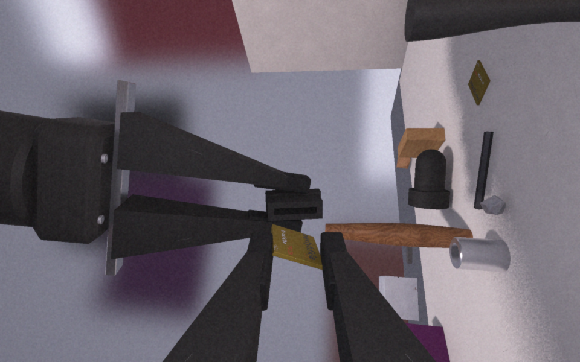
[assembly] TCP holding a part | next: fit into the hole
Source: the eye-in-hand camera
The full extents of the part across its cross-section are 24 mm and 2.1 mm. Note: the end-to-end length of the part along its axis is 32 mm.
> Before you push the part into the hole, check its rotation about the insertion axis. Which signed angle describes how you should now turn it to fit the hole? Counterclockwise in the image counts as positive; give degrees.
+21°
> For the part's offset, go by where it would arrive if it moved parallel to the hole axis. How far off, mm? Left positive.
4.6 mm
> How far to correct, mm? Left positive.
-4.6 mm
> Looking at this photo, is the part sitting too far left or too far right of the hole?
It's sitting too far left.
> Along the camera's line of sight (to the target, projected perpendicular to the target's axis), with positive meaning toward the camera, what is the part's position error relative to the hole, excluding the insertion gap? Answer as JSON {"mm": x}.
{"mm": -3.7}
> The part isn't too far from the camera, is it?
Yes, it is.
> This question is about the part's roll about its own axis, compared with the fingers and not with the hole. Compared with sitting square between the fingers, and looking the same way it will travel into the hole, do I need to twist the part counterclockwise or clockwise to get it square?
counterclockwise
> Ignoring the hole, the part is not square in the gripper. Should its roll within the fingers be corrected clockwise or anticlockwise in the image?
Anticlockwise
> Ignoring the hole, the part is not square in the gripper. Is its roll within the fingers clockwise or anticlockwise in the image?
Clockwise
